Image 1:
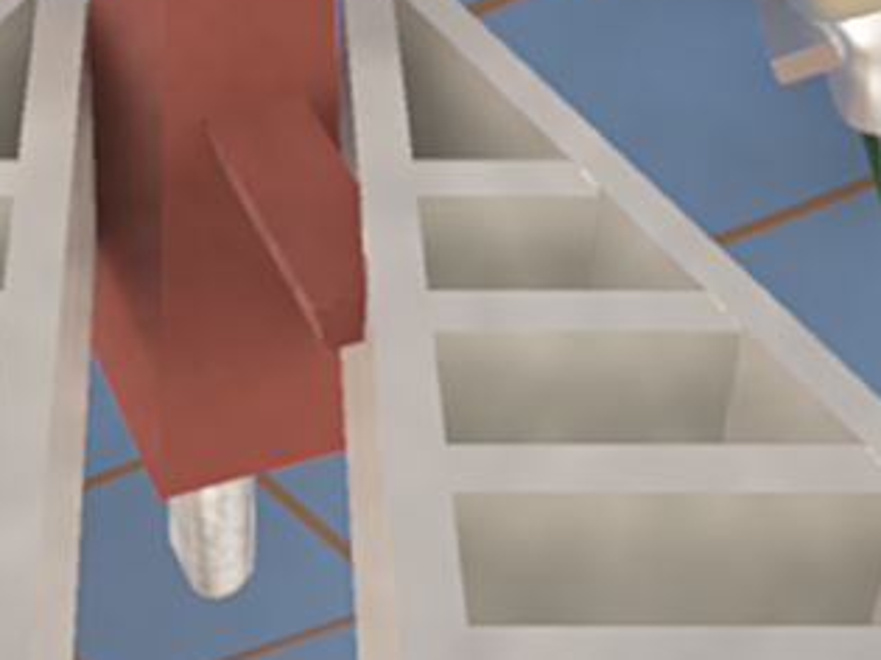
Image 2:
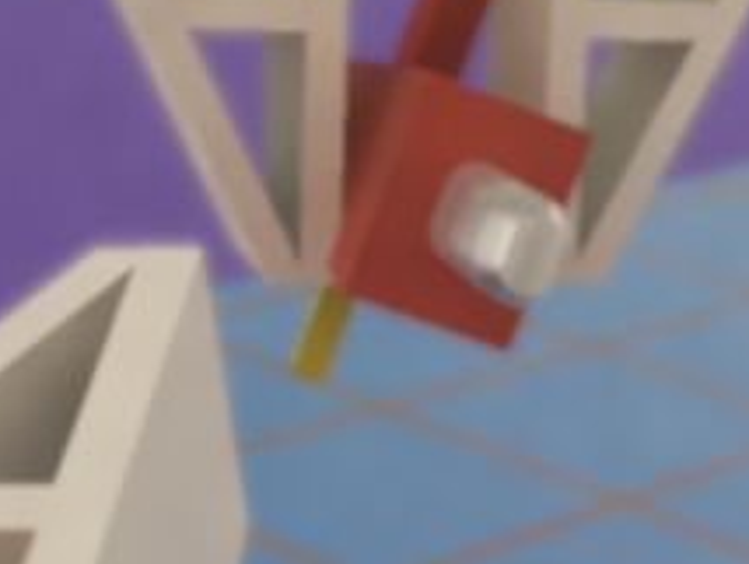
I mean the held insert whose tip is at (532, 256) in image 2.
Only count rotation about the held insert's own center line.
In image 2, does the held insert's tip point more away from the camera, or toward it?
Toward
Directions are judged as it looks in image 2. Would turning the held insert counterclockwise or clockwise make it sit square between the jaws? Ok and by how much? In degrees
Counterclockwise, 20°
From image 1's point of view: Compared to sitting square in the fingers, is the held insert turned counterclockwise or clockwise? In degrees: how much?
Counterclockwise, 20°
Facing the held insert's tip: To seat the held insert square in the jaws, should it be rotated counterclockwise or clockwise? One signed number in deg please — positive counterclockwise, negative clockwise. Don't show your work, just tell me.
20
